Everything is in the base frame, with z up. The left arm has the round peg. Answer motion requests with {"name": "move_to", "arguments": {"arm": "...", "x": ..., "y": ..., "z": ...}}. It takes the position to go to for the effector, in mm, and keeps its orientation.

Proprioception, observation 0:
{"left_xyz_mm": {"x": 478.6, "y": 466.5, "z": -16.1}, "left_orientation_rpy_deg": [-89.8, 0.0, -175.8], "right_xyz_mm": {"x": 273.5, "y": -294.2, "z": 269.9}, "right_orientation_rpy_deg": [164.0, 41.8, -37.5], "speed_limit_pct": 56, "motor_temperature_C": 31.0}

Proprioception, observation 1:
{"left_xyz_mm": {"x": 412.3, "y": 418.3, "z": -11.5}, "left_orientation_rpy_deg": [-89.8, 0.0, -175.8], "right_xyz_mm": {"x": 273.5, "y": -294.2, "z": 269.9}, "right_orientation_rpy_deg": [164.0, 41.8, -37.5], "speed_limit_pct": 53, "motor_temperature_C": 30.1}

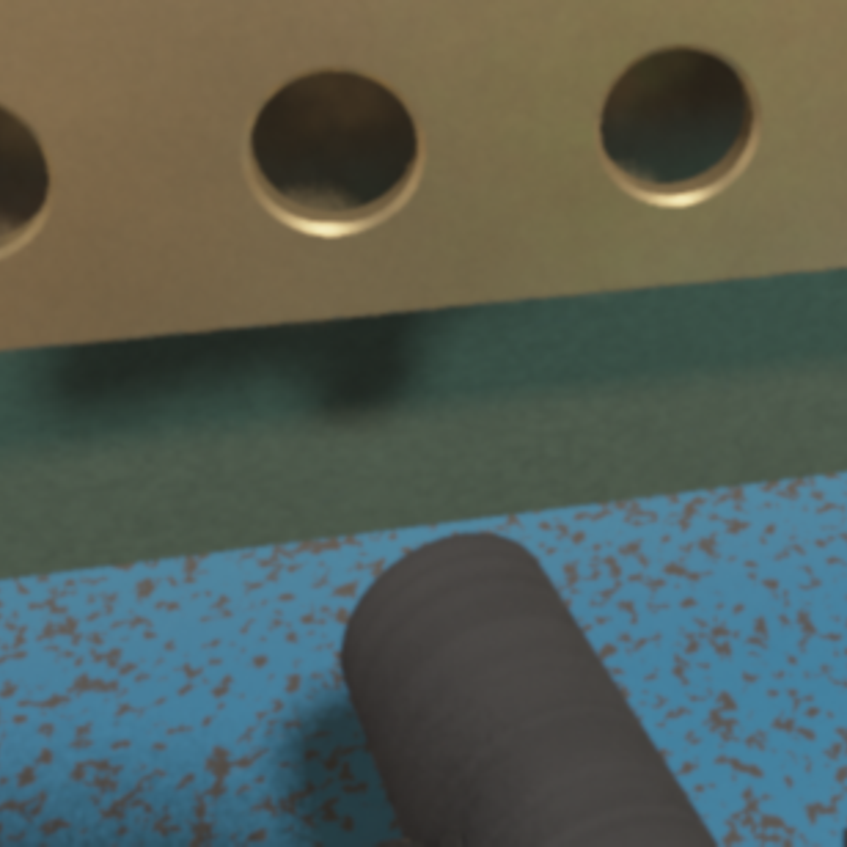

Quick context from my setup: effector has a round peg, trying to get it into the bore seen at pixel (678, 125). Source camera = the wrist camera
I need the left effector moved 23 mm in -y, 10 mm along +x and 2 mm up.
{"name": "move_to", "arguments": {"arm": "left", "x": 422.3, "y": 395.3, "z": -9.5}}
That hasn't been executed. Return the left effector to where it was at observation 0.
{"name": "move_to", "arguments": {"arm": "left", "x": 478.6, "y": 466.5, "z": -16.1}}
